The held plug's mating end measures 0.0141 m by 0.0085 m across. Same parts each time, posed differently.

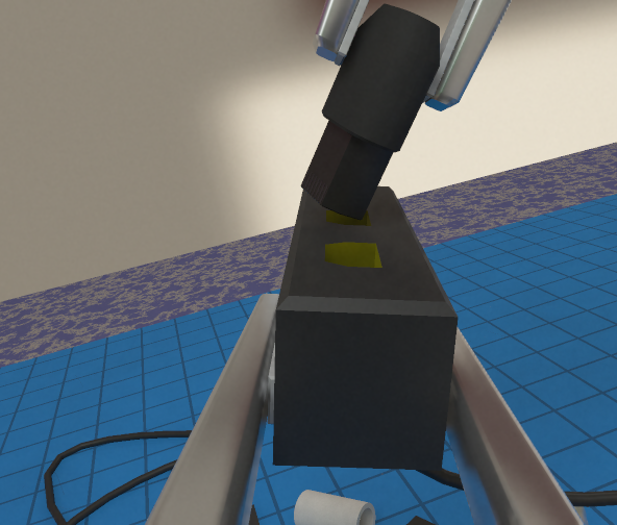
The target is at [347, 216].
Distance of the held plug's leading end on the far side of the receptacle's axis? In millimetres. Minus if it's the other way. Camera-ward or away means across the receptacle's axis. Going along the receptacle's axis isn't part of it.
-5.7
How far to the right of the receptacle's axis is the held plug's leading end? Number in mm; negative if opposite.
-4.1
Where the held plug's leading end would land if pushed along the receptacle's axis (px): [327, 222]

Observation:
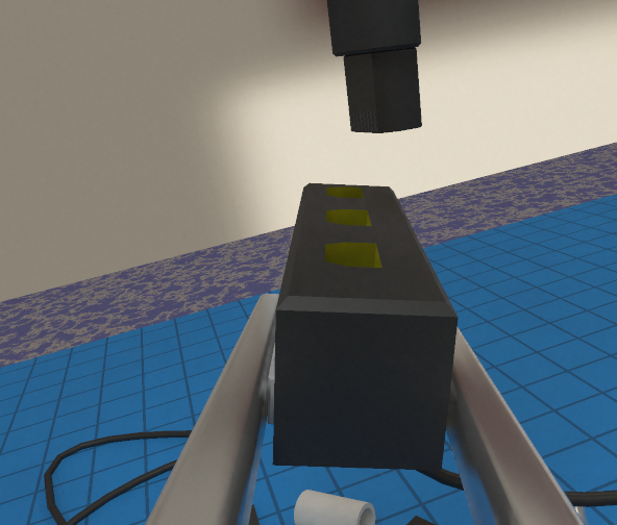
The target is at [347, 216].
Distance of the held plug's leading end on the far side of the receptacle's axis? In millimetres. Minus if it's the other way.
-2.5
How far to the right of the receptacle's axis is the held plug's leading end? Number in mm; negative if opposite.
6.0
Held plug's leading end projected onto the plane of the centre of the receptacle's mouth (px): [376, 221]

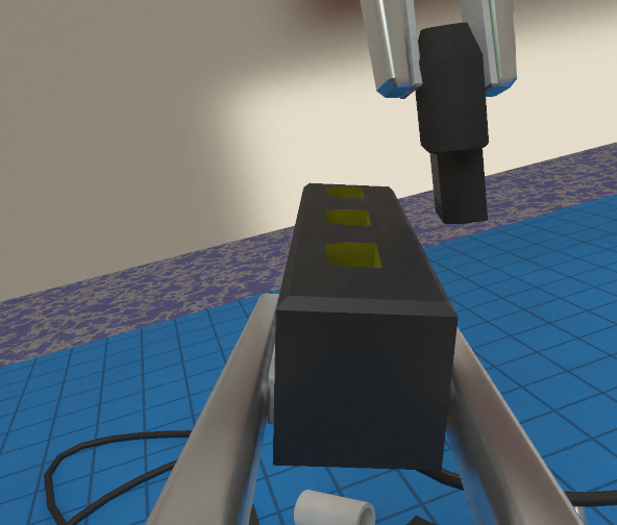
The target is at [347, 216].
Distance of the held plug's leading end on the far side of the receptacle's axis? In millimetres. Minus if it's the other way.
3.3
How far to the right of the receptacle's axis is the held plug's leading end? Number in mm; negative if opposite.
23.1
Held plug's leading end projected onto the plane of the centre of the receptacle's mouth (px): [459, 221]
